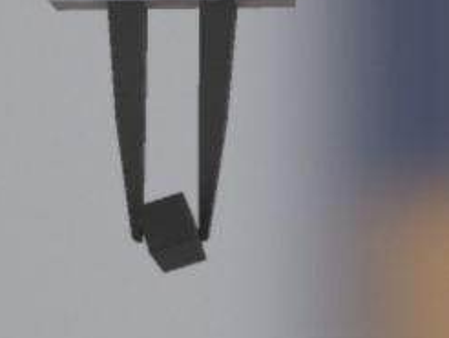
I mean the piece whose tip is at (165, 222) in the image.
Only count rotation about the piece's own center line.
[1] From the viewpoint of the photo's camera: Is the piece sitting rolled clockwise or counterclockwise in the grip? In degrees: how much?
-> Counterclockwise, 17.9°
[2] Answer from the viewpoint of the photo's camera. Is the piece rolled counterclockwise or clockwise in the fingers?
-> Counterclockwise
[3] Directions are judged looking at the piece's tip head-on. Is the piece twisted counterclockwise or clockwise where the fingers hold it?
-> Counterclockwise
